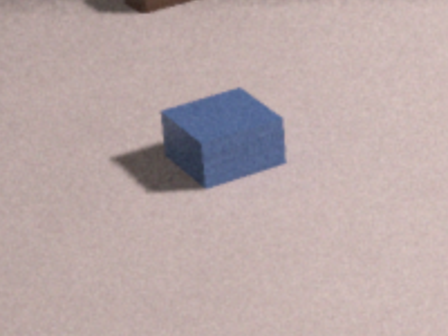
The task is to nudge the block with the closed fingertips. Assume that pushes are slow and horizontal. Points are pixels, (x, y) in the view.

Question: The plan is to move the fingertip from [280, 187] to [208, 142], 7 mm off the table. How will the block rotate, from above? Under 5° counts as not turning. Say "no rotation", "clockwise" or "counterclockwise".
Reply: clockwise
